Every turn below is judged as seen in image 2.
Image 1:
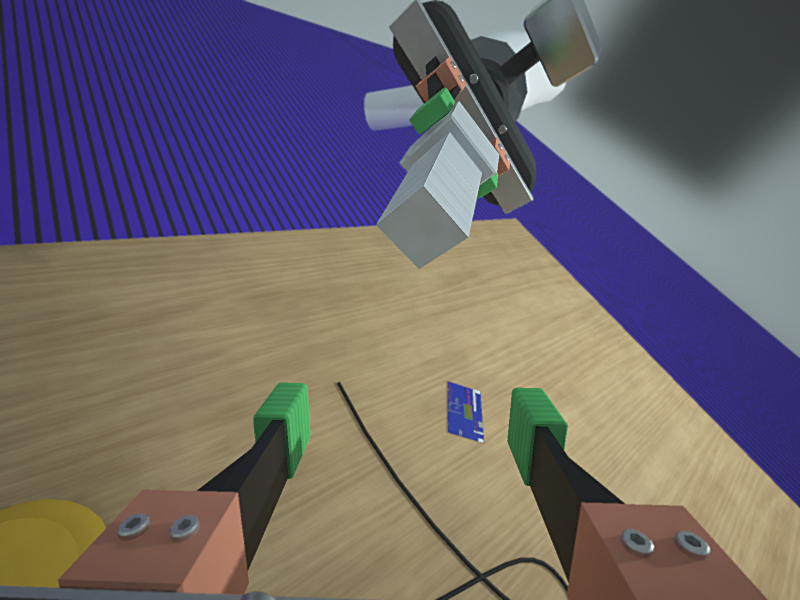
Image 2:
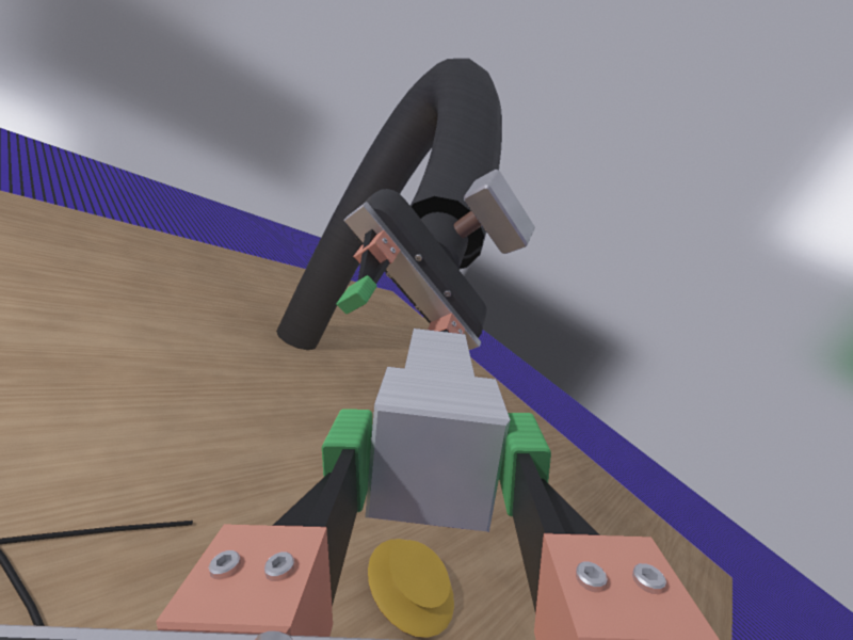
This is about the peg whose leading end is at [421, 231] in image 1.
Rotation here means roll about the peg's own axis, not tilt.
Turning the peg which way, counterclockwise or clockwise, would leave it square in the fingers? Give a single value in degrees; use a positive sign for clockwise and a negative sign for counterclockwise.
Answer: -6
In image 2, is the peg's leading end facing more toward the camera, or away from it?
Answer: Away
